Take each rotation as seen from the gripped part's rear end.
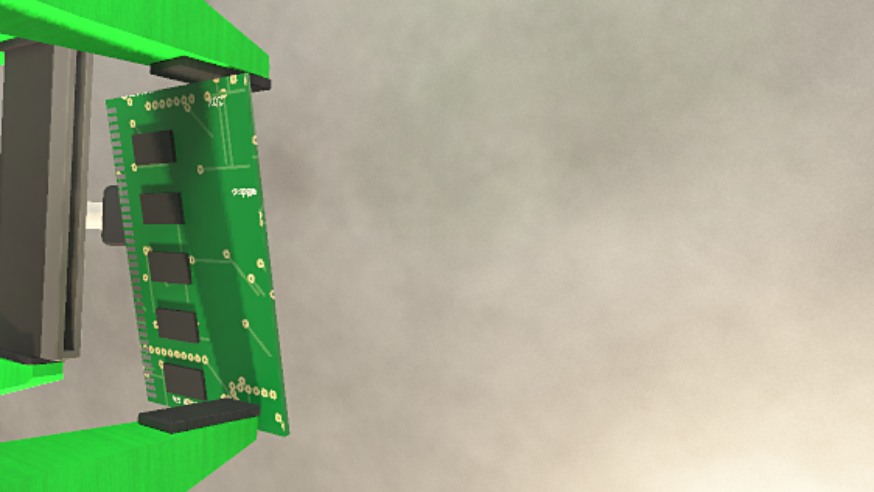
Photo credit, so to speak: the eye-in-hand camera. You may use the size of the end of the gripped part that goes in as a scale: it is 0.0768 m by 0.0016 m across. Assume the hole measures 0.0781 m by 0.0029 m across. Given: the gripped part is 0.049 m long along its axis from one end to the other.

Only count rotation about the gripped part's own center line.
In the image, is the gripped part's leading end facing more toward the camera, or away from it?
away

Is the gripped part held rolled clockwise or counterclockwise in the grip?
counterclockwise

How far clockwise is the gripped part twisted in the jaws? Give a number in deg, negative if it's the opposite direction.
-12
